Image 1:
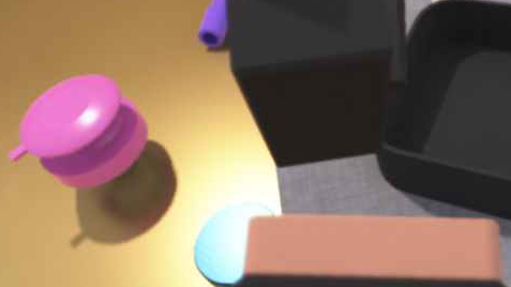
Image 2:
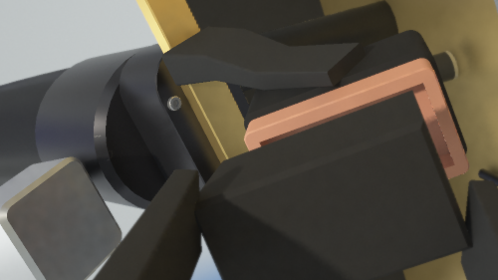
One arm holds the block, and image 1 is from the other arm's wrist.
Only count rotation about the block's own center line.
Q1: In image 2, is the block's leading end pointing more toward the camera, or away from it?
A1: away

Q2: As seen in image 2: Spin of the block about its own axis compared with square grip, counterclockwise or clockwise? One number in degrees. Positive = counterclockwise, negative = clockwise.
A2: 24

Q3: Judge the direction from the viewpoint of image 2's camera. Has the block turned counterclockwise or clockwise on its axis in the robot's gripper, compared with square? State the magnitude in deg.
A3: 24° counterclockwise

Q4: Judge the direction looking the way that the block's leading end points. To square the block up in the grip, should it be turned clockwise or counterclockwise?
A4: clockwise
